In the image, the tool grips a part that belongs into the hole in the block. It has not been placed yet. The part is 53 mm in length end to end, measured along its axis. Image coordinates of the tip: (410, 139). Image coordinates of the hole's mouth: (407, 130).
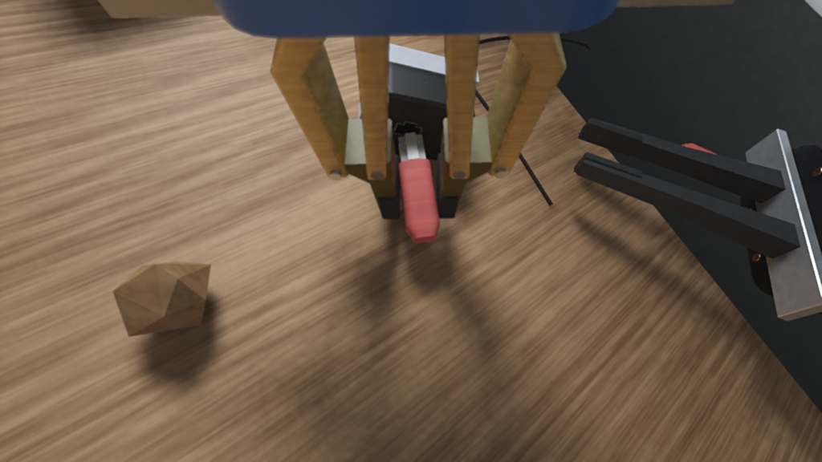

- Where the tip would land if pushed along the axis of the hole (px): (409, 135)
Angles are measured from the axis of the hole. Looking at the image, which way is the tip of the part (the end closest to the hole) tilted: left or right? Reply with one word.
left
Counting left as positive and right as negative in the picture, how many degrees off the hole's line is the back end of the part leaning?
-5°
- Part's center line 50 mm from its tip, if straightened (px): (414, 232)
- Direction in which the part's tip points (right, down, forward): [-0.12, -0.92, 0.36]
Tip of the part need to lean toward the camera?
No
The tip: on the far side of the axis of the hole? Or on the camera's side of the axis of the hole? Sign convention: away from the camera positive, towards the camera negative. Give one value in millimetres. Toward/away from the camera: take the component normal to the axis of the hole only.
3.7
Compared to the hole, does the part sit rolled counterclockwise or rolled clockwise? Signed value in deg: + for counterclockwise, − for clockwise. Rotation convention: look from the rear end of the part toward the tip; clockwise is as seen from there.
19
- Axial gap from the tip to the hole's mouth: 2.4 mm
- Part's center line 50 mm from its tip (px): (423, 232)
